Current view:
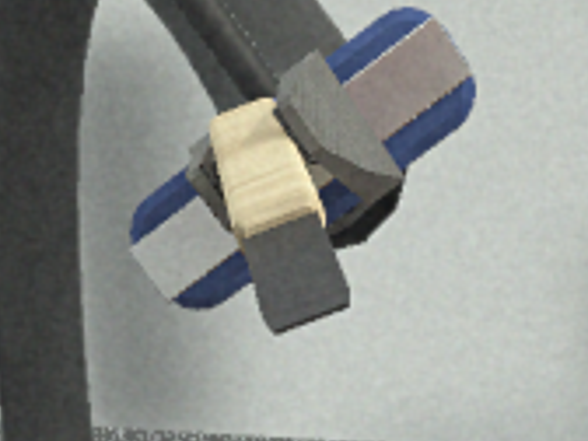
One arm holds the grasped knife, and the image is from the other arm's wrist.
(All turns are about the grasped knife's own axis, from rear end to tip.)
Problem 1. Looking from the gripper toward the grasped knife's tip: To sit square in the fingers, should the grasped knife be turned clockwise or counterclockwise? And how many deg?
16.4° clockwise
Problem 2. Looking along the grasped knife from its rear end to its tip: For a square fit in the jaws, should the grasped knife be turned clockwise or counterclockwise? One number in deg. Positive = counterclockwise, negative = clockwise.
-16.4
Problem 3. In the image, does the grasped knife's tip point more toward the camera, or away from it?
toward
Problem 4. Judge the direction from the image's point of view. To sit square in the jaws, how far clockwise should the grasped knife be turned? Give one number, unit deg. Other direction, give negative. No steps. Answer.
-16.4
